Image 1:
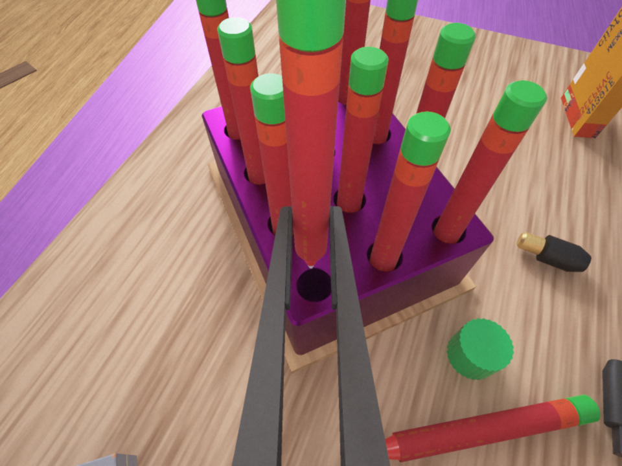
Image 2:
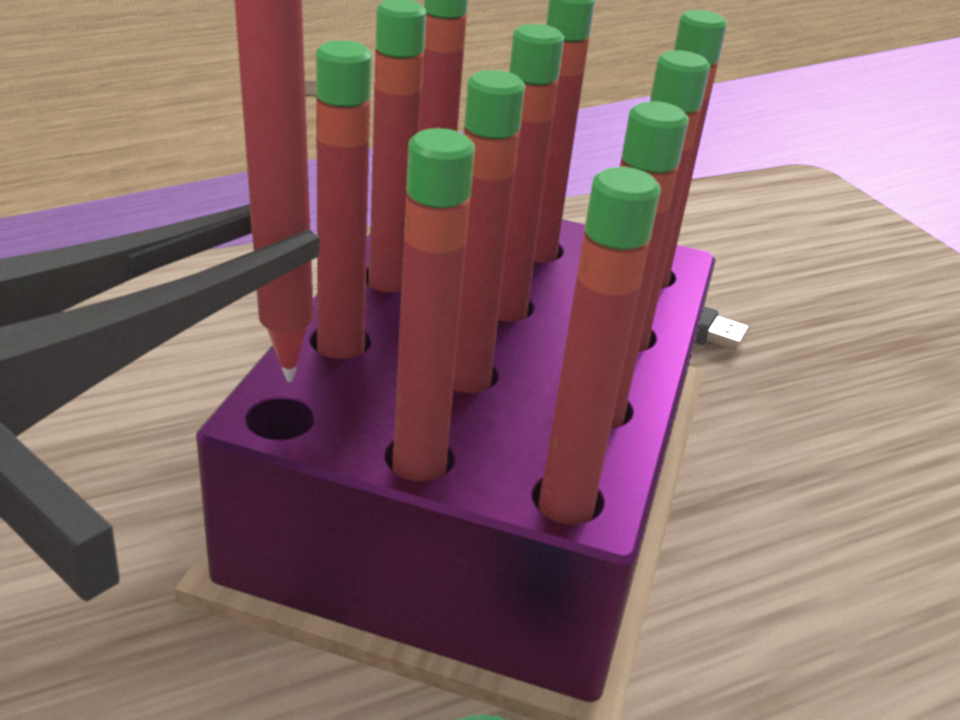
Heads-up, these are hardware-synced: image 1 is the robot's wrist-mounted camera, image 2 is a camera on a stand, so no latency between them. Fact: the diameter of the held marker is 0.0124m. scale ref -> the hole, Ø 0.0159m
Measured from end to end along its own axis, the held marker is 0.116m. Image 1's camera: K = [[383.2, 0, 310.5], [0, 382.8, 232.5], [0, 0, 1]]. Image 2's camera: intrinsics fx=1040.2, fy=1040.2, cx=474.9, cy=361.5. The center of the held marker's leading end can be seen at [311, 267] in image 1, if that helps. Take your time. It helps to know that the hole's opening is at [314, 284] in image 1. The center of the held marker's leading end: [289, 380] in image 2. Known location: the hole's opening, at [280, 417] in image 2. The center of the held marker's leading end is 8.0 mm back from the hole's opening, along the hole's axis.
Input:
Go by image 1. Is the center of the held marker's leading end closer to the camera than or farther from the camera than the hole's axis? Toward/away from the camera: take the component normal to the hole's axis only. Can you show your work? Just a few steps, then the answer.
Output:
Image 1: lower end at [311, 267], hole at [314, 284]
Image 2: lower end at [289, 380], hole at [280, 417]
Let g be the gap along the axis, d the offset away from image 1's camera, and s the offset to the right in image 1
s ≈ -1.7 mm
In image 1 it looks 7.3 mm out along the axis: 0.41 g + 0.91 d + 0.01 s = 7.3
In image 2 it looks 8.8 mm out along the axis: 0.77 g + 0.39 d - 0.5 s = 8.8
Solving: g = 8.1 mm, d = 4.4 mm
So: Farther
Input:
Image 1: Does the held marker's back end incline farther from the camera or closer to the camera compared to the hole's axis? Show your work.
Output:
Lower end at [311, 267]
50 mm back along its center line: [310, 199]
If it were straight, that would be at [311, 195]
The difference has a component of 3.9 px closer to the camera
At about 2.53 px/mm, that's 3.9 / 2.53 = 1.5 mm
Its back end leans asin(1.5 / 50) = 2° that way, so its lower end points farther from the camera
So: Closer
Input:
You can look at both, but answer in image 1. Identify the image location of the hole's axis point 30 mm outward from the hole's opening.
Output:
[315, 251]
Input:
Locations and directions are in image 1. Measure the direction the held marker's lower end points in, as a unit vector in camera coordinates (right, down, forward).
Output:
[0.00, 0.50, 0.86]
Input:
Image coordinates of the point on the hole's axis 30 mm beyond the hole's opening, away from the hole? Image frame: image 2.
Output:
[277, 312]
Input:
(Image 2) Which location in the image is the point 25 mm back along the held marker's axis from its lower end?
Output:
[284, 291]
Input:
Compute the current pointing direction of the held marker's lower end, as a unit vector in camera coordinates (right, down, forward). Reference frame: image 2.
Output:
[-0.06, 0.79, 0.60]
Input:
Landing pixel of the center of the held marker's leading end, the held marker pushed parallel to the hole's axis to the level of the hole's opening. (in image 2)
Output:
[290, 406]
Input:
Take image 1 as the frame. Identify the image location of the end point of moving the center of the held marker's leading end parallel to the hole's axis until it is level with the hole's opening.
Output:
[311, 275]
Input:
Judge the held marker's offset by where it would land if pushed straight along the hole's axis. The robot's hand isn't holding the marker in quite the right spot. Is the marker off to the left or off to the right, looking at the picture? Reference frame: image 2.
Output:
It's off to the right.
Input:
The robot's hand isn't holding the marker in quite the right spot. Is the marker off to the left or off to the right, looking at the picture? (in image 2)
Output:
It's off to the right.
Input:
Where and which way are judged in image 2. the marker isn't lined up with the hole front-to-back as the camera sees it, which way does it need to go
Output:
forward, toward the camera
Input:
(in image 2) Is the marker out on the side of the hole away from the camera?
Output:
Yes
